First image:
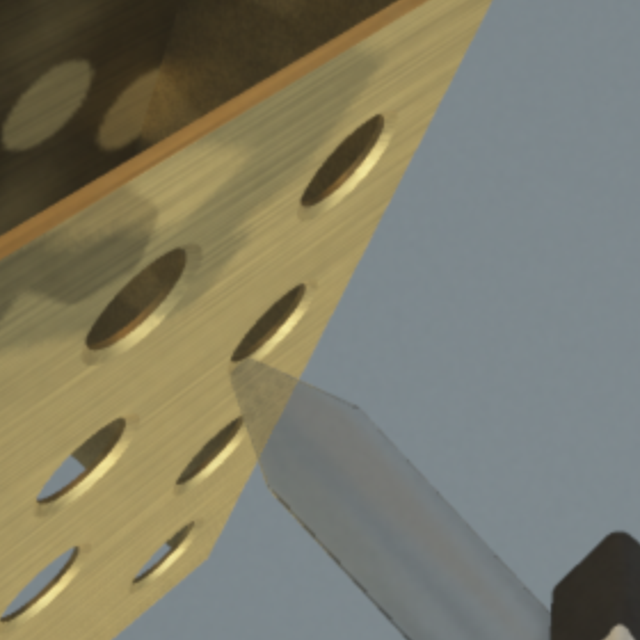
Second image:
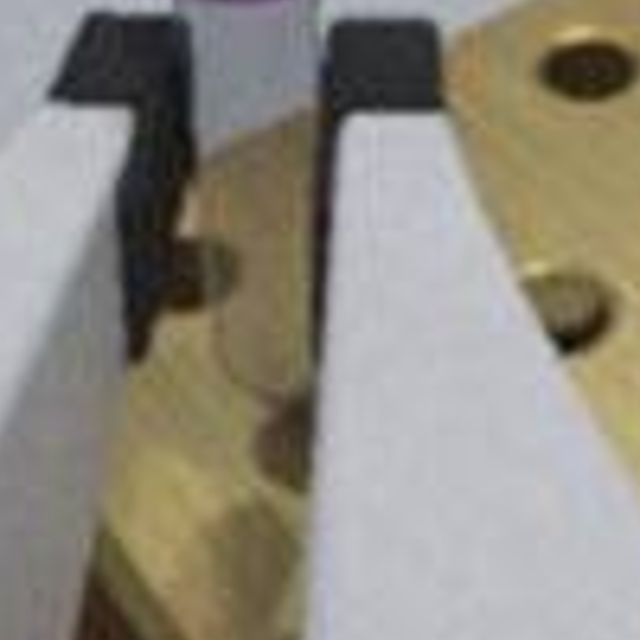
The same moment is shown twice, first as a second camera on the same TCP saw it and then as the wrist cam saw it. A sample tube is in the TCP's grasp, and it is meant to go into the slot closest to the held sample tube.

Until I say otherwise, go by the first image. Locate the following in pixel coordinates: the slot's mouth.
[143, 305]
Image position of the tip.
[241, 368]
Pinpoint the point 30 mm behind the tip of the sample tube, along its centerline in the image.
[470, 617]
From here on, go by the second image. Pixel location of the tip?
[277, 400]
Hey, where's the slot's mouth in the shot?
[321, 439]
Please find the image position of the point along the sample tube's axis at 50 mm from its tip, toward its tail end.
[249, 53]
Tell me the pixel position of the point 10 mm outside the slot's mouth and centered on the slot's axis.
[313, 384]
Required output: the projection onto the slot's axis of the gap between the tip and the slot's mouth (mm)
11 mm
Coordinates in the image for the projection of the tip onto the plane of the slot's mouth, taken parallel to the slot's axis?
[289, 462]
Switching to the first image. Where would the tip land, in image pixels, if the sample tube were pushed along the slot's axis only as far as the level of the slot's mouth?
[146, 281]
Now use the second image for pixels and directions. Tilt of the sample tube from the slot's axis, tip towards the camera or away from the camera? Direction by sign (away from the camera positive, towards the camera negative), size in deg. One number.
4
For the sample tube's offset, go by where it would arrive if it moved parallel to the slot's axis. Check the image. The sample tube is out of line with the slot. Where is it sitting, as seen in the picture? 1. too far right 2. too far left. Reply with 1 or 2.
2
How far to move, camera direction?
3 mm away from the camera.
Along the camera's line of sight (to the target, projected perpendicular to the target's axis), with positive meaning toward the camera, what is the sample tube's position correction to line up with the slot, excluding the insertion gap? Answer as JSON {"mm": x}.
{"mm": -3}
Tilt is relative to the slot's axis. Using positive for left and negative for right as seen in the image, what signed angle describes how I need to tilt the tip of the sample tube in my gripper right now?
-3°
